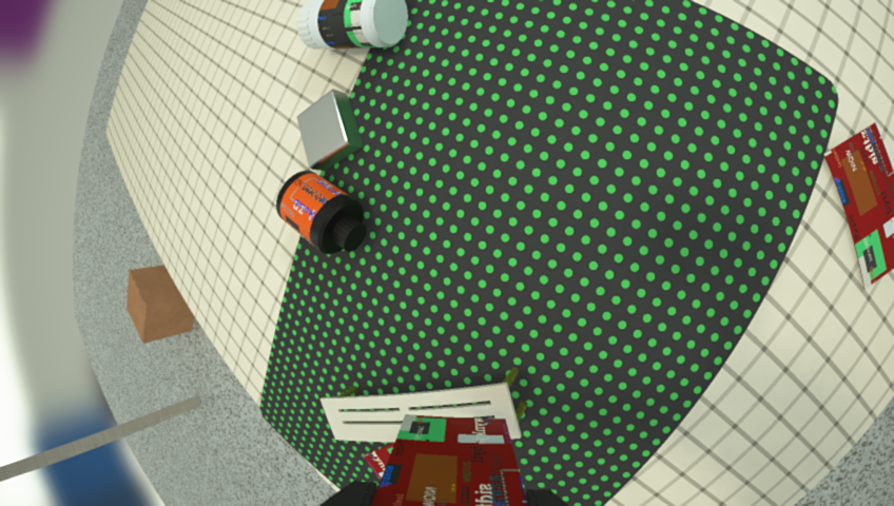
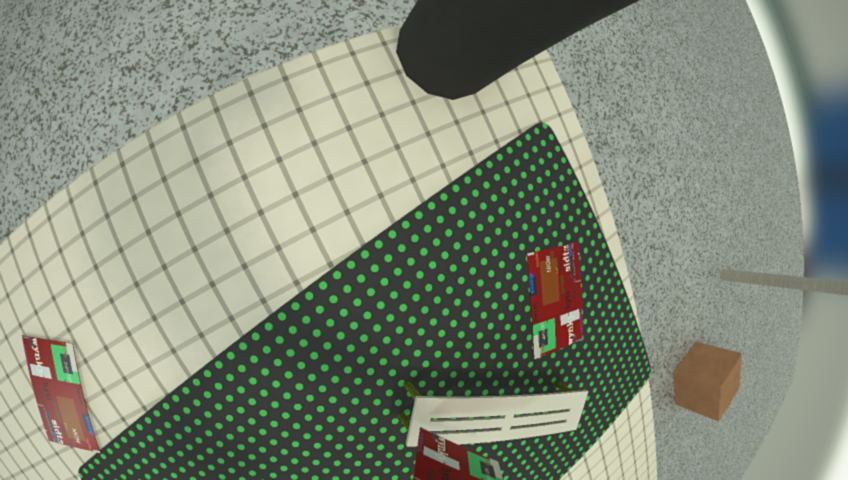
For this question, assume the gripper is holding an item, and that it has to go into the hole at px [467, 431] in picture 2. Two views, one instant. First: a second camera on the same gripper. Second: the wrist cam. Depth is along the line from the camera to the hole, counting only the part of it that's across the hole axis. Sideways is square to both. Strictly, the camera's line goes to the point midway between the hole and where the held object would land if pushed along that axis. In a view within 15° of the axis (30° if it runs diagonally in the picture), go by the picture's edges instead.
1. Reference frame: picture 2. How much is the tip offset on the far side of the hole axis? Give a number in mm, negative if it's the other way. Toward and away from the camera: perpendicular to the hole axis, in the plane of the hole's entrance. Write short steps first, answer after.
Picture 2: tip at (459, 445), hole at (467, 431)
Picture 1: tip at (455, 417), hole at (447, 406)
Let g be the gap along the axis, d the offset away from picture 2's camera, and s the offset to the right in picture 2
s ≈ -9.4 mm
In picture 2 it looks 4.0 mm out along the axis: 0.67 g + 0.74 d + 0.02 s = 4.0
In picture 1 it looks 7.4 mm across the axis (right is positive): -0.98 d + 0.18 s = 7.4
Solving: g = 16.5 mm, d = -9.3 mm
Final answer: -9.3
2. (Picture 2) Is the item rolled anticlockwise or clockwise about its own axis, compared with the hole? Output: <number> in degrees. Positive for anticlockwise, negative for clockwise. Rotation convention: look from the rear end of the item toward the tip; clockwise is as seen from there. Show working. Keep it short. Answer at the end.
Across its tip, its midline runs from (422, 428) to (495, 461)
Matched to the hole, that would run from (417, 438) to (501, 451)
So it's rolled about 18° clockwise
Final answer: -18
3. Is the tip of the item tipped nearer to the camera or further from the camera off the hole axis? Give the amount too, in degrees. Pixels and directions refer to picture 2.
further, 18°
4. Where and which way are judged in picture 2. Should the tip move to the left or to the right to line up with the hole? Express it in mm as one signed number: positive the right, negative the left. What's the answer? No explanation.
+9.4
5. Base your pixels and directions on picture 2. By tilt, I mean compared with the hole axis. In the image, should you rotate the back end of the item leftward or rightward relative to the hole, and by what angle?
Rightward, 16°
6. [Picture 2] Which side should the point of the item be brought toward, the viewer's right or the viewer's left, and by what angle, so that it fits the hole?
The viewer's left, 16°
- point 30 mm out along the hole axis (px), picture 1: (423, 431)
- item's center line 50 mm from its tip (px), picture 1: (452, 465)
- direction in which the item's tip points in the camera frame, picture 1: [0.04, 0.01, 1.00]
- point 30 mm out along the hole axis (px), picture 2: (489, 455)
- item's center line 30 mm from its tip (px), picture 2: (462, 472)
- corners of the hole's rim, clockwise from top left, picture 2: (428, 431), (502, 427), (501, 430), (427, 434)
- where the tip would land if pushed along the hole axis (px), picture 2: (448, 432)
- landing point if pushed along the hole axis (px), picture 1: (466, 404)
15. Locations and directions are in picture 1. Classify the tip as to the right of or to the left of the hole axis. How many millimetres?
right, 7.7 mm
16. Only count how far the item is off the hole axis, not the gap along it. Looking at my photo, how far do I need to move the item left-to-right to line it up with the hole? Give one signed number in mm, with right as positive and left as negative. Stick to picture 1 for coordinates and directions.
-7.7 mm
